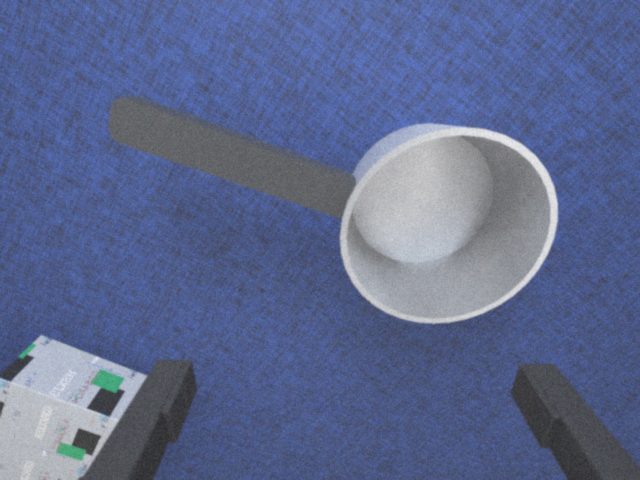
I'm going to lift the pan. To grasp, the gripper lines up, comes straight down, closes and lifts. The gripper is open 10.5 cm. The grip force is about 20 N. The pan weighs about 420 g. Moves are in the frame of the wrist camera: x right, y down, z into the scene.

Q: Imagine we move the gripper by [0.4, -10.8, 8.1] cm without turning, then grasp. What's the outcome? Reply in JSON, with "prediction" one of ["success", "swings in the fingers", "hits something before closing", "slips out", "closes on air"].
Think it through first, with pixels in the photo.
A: Open fingertips: [251, 124] and [442, 125]
Their height above the table: 2.9 cm
Way in: a finger hits the pan at [462, 136].
Answer: {"prediction": "hits something before closing"}
